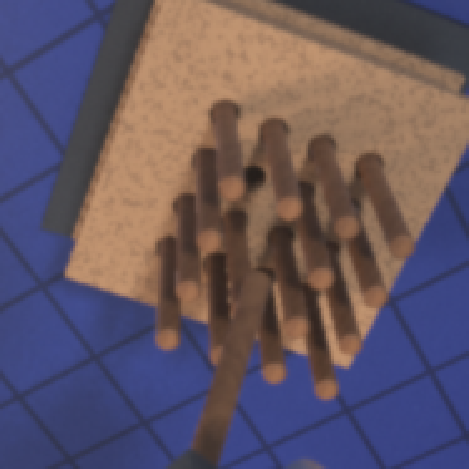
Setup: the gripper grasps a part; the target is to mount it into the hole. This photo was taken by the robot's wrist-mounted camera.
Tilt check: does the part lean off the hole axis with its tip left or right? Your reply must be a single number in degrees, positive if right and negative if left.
+16

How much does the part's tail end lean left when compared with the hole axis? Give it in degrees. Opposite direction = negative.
+16

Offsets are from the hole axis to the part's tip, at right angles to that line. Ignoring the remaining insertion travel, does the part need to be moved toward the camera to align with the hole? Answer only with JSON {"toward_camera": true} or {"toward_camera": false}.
{"toward_camera": false}

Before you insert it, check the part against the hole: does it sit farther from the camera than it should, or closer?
Closer

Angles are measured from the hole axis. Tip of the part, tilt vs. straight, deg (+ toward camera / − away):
10°

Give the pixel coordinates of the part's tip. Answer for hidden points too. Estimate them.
(258, 279)

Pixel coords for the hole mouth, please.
(253, 178)

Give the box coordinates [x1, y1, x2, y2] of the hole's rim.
[240, 165, 267, 190]

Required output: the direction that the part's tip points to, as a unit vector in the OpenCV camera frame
[0.25, -0.66, 0.71]

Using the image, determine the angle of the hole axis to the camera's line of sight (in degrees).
23 degrees

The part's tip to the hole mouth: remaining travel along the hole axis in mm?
45.0 mm

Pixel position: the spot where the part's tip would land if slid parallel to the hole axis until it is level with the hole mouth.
(243, 170)

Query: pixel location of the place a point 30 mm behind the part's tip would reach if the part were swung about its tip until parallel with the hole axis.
(273, 386)
